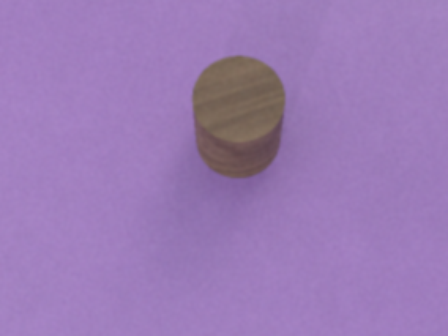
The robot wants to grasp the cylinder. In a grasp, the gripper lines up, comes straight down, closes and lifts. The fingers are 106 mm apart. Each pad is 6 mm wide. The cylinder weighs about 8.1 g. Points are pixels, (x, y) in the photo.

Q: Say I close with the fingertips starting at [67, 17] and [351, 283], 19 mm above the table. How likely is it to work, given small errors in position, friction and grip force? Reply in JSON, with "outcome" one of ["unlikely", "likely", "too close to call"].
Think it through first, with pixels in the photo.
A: Way in: clear.
The fingers overlap it by 10 mm from their tips.
They meet a corner or a slope.
That's too steep for friction to hold.
Answer: {"outcome": "unlikely"}
